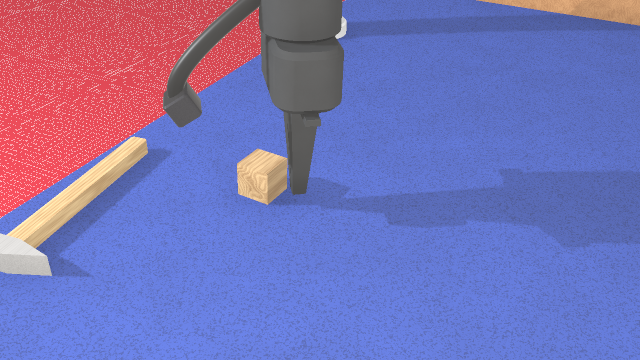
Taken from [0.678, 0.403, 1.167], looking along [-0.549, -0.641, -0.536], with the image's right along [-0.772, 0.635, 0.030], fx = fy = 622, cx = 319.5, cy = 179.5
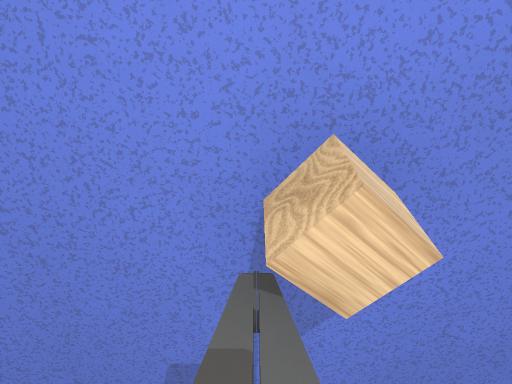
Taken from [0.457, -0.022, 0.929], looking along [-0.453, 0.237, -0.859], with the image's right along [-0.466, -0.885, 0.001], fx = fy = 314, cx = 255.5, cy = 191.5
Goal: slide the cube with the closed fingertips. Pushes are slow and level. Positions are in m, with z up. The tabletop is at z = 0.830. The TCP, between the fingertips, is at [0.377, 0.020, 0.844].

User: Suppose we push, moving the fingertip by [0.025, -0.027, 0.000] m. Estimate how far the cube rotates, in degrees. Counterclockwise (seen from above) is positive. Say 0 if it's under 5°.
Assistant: -40

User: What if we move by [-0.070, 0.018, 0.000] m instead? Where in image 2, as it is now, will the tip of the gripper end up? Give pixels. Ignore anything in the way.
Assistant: [290, 383]

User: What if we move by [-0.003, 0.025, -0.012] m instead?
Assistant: [208, 285]
